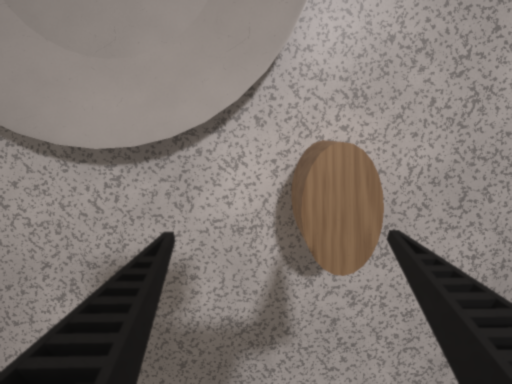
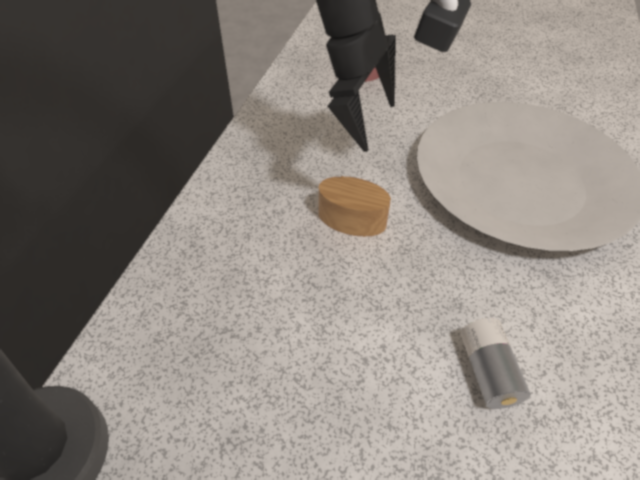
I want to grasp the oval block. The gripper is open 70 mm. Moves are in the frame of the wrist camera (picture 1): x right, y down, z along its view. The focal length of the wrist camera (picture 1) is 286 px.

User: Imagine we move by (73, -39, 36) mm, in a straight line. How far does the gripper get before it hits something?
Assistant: All the way

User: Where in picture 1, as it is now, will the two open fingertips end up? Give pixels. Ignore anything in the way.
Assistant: (358, 137) and (510, 137)

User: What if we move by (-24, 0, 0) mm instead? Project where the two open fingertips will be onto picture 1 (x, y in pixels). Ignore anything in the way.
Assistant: (100, 236) and (315, 234)
